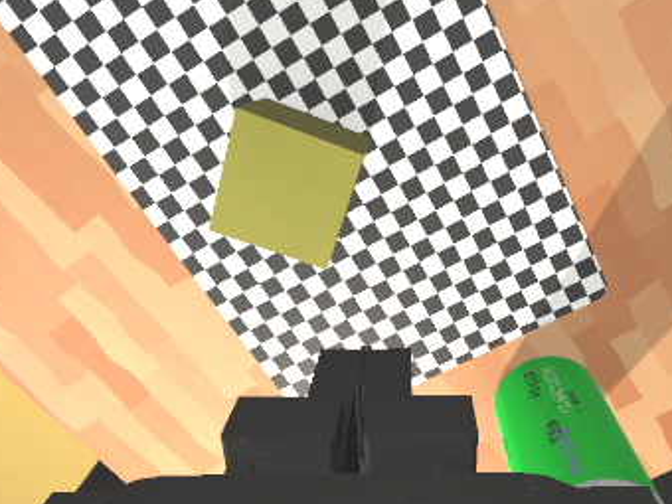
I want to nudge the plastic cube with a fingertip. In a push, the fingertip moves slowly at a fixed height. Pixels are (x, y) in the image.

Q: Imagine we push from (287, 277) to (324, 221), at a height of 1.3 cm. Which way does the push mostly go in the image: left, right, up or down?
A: up

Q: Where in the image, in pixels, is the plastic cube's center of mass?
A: (295, 180)

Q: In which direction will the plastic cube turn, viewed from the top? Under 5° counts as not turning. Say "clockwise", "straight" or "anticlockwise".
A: anticlockwise
